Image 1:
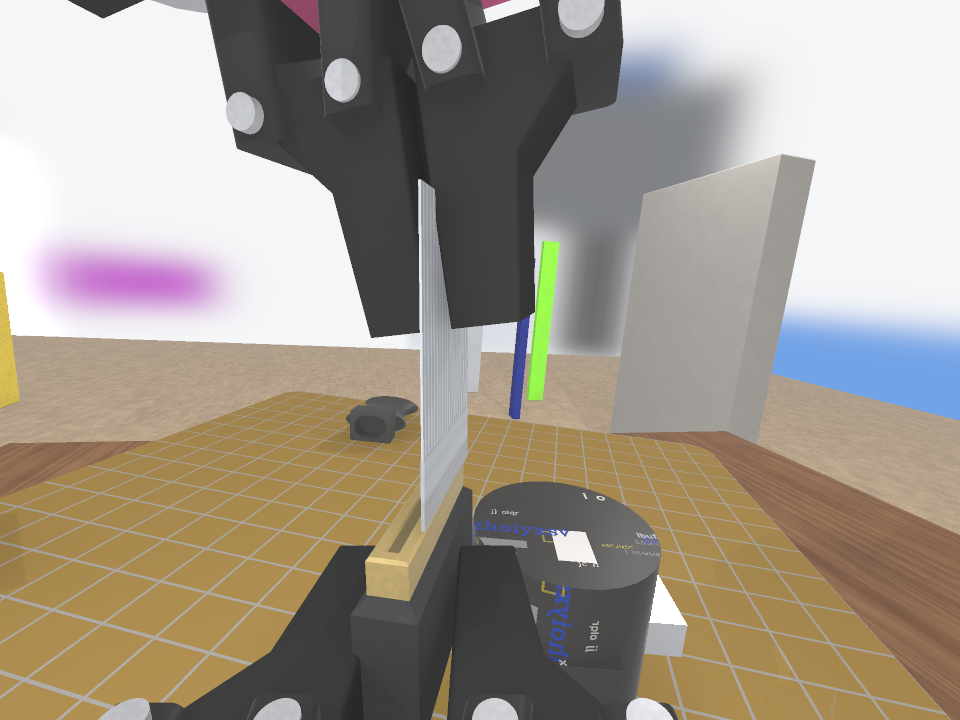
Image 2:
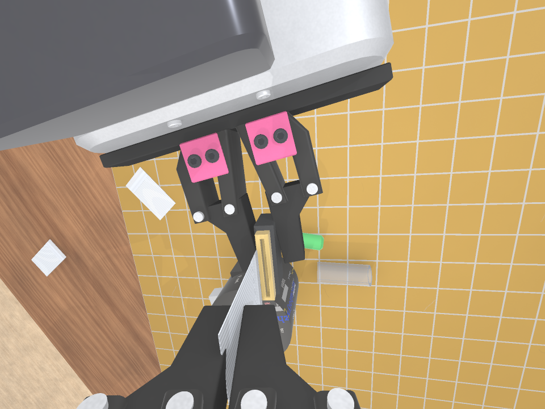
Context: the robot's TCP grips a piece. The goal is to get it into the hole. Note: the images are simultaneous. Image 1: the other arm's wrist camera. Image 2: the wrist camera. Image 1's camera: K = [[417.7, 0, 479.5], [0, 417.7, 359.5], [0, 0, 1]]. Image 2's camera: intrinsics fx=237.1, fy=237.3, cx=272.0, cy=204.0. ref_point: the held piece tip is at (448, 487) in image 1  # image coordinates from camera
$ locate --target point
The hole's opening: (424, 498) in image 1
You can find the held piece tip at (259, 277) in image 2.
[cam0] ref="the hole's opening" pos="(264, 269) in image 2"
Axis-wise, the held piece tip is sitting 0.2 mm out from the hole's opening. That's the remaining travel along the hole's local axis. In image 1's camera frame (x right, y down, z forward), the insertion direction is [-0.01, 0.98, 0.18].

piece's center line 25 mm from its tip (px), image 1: (448, 333)
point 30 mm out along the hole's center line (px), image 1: (420, 301)
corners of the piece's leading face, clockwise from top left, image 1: (463, 457), (466, 457), (426, 529), (422, 529)
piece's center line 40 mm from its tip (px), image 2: (230, 364)
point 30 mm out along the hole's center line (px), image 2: (249, 322)
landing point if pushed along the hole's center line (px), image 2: (259, 277)
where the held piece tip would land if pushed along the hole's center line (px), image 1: (448, 488)

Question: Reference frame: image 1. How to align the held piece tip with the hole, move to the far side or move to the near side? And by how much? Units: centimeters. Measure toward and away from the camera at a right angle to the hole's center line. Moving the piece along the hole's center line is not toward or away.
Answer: near side, 0.29 cm

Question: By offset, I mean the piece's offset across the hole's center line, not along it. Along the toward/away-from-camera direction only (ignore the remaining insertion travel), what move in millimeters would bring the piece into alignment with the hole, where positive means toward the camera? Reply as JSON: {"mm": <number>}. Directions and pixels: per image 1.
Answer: {"mm": 2.9}

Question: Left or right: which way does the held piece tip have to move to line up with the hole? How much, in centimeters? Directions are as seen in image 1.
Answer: left, 0.37 cm

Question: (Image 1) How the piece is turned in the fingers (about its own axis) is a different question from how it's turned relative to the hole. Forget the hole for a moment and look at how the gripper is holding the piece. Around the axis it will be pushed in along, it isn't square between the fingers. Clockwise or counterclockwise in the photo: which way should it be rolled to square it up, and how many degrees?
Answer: clockwise, 4 degrees

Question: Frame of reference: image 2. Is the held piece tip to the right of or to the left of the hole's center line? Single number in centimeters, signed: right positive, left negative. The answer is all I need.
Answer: -0.11

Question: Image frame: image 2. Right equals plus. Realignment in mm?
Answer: 1.1 mm
